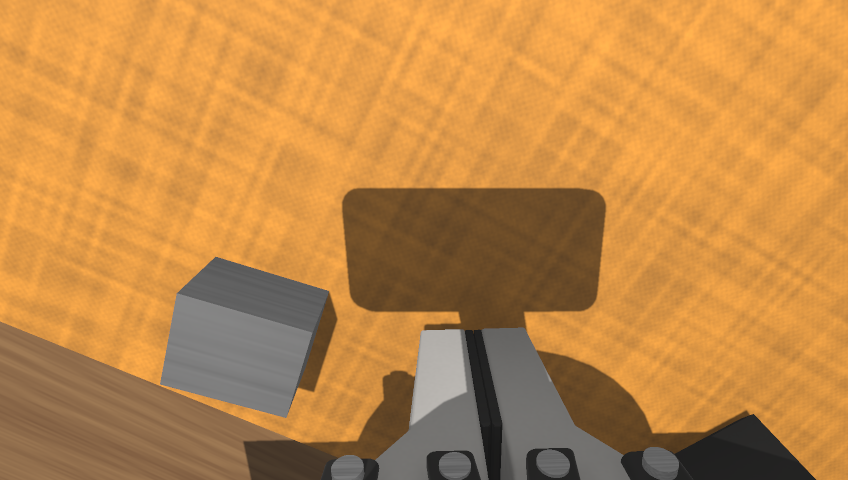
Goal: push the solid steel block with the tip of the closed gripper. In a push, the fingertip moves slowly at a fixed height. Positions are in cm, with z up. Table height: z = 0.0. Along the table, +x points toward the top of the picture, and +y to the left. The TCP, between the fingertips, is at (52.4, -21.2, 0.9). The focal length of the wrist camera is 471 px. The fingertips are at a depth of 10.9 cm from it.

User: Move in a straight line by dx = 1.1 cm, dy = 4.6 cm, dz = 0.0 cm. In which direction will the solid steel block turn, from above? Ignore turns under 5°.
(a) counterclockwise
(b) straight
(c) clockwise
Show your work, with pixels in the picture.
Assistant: The push goes from (472, 364) to (268, 323).
In the picture, it goes mostly left.
The center of mass is at (249, 334).
The push's line passes above the center of mass.
Pushing left, above the center of mass, turns it counterclockwise.
Answer: a

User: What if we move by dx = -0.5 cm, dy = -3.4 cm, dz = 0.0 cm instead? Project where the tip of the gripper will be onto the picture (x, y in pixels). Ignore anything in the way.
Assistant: (615, 382)

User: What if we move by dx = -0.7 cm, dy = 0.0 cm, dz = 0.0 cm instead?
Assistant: (471, 390)
